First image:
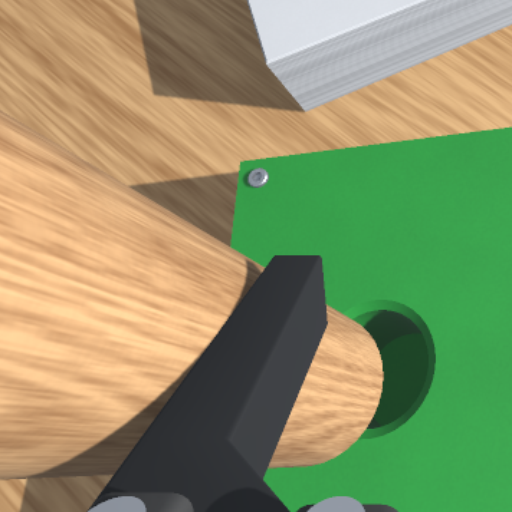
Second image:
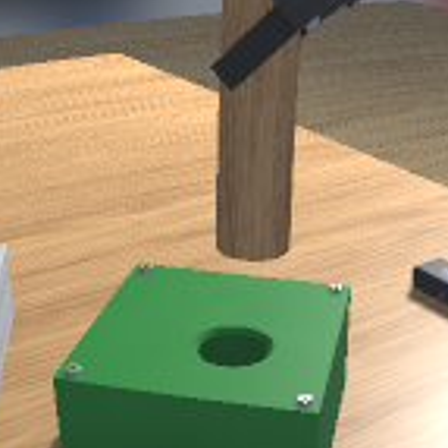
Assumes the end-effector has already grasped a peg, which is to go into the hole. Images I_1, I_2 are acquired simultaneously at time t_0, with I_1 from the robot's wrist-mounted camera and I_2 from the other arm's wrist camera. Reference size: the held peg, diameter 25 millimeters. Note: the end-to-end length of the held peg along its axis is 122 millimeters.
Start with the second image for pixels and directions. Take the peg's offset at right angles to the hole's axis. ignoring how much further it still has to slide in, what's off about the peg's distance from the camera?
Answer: it's too close
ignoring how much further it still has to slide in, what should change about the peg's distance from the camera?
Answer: make it farther
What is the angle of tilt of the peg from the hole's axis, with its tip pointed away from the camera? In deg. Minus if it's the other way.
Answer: -0.7
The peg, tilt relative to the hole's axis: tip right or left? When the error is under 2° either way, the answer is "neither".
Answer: neither
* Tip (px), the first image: x=314, y=386
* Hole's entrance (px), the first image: x=372, y=366
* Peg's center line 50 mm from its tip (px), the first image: x=194, y=355
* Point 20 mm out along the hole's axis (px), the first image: x=348, y=356
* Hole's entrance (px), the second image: x=233, y=345
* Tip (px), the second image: x=252, y=246
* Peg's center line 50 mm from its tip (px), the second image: x=257, y=100
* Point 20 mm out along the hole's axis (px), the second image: x=233, y=295
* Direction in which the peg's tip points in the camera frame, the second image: [-0.09, 0.93, 0.35]
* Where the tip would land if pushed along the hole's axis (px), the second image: x=251, y=348
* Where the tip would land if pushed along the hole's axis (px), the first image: x=368, y=400
